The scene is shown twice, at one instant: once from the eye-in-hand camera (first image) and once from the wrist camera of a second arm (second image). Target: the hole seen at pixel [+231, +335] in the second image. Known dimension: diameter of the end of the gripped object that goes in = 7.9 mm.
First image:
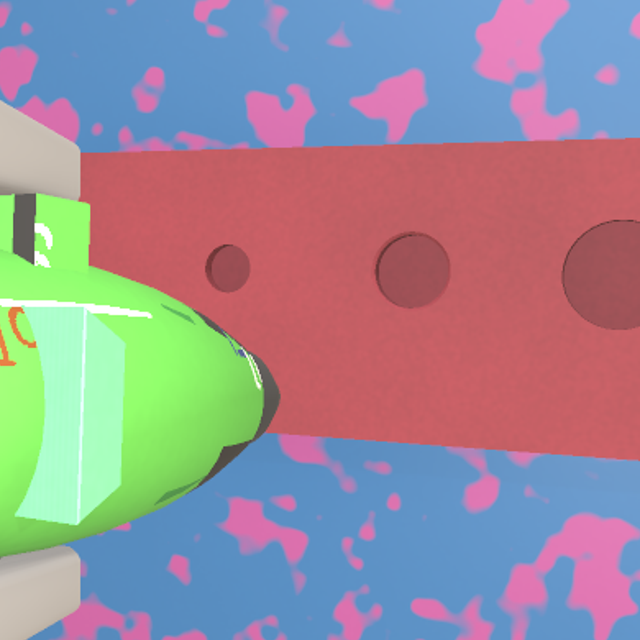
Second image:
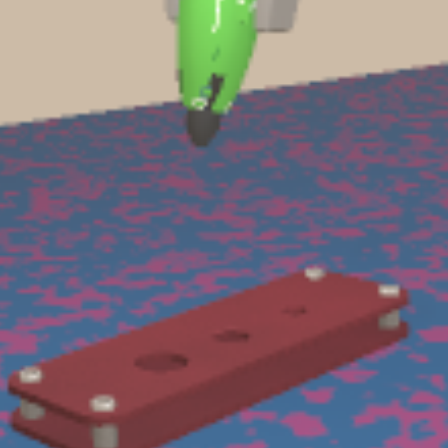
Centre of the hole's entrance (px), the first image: [410, 271]
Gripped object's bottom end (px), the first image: [261, 396]
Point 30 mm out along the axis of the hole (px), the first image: [340, 262]
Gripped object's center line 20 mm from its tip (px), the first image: [109, 399]
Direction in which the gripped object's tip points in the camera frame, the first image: [0.57, 0.00, 0.82]
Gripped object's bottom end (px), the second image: [199, 145]
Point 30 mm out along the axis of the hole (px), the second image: [229, 207]
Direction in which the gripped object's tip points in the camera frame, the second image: [-0.13, 0.97, 0.20]
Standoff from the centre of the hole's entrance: 42.0 mm
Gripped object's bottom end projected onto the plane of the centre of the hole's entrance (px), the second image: [203, 321]
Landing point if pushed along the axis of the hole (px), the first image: [380, 370]
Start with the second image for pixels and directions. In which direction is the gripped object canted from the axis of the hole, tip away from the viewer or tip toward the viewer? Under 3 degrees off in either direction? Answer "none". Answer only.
Toward
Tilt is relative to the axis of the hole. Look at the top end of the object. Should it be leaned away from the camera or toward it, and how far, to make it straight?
Toward the camera, 7 degrees
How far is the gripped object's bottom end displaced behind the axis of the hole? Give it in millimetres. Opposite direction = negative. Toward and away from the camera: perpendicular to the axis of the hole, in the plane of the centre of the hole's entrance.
10.1
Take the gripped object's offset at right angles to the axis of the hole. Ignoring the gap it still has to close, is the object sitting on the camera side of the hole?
No
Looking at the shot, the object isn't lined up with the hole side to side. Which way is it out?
Left
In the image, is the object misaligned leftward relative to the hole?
Yes
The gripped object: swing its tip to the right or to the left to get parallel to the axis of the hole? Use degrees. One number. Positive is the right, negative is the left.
10
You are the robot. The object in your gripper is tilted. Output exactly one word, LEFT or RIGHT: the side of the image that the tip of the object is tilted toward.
LEFT
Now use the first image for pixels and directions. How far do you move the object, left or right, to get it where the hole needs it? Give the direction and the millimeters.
3.3 mm right
